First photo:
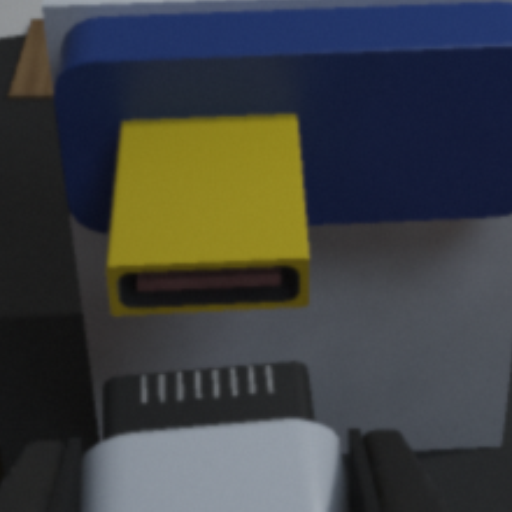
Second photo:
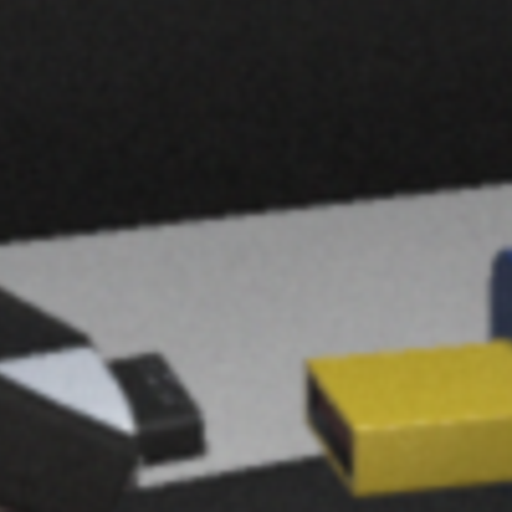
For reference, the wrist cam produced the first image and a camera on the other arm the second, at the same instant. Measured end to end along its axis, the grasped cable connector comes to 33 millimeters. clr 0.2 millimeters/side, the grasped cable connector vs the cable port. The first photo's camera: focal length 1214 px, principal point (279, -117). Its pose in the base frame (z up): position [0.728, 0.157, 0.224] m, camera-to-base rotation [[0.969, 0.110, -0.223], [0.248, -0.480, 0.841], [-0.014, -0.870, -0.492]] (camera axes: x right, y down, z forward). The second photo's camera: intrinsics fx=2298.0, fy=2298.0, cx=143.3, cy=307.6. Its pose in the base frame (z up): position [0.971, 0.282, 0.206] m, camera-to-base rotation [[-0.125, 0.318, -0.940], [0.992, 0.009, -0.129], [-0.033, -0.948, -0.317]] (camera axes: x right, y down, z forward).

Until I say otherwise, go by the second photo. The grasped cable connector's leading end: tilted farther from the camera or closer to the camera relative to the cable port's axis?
farther
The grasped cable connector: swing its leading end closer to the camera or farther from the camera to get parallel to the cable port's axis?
closer
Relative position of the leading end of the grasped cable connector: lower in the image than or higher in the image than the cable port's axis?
higher
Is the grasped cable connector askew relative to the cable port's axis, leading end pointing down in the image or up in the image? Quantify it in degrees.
up, 5 degrees
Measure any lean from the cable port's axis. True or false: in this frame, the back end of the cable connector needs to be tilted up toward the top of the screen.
True
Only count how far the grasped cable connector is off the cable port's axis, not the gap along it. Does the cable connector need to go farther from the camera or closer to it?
Farther from the camera, by 2 mm.
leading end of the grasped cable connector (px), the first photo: (206, 384)
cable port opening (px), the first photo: (209, 287)
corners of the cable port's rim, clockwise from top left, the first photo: (115, 272), (299, 264), (300, 301), (119, 309)
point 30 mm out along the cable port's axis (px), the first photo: (207, 492)
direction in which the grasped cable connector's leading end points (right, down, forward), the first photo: [-0.10, -0.55, 0.83]
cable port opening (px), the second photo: (328, 425)
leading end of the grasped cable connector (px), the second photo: (182, 402)
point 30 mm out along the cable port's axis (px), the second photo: (103, 446)
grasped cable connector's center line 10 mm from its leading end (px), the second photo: (107, 416)
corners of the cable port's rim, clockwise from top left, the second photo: (306, 368), (352, 433), (352, 485), (306, 417)
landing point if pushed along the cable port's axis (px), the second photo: (328, 389)
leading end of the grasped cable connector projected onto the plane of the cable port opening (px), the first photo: (207, 260)
